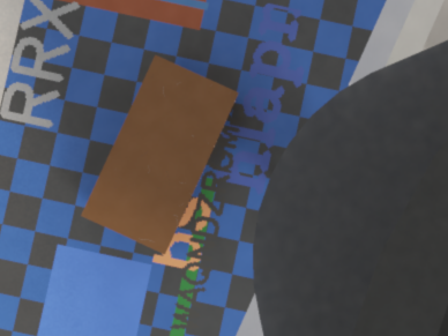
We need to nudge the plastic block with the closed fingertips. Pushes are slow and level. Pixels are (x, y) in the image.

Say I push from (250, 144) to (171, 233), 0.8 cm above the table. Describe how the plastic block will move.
It slides, and turns clockwise by about 10° (seen from above).
